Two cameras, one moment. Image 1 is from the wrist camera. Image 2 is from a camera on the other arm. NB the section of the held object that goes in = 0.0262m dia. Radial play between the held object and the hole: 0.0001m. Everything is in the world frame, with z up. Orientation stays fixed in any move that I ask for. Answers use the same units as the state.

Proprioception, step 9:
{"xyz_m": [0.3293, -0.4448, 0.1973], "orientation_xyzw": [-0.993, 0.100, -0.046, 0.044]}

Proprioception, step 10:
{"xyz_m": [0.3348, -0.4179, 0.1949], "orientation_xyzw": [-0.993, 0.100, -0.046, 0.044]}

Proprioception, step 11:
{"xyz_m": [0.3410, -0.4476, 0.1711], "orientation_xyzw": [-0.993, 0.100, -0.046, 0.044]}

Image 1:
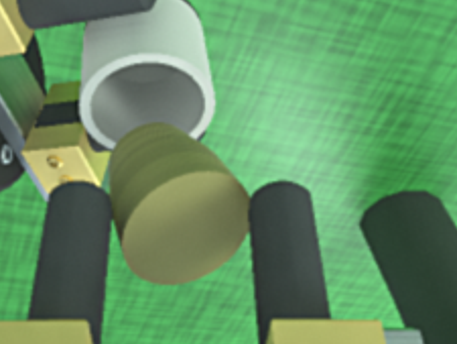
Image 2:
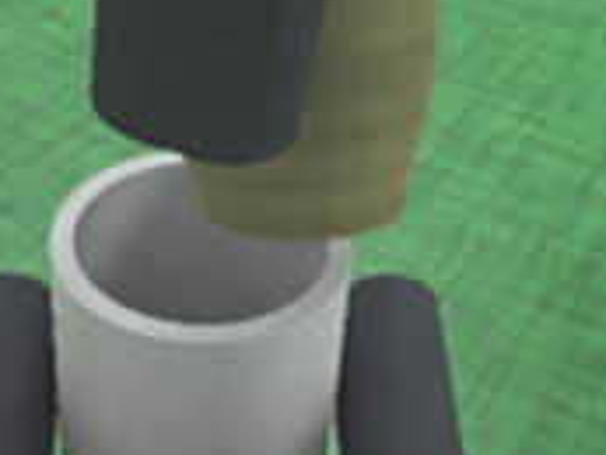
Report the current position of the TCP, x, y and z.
[0.3410, -0.4476, 0.1711]

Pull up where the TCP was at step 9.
[0.3293, -0.4448, 0.1973]

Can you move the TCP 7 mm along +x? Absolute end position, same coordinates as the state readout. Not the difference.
[0.3480, -0.4476, 0.1711]
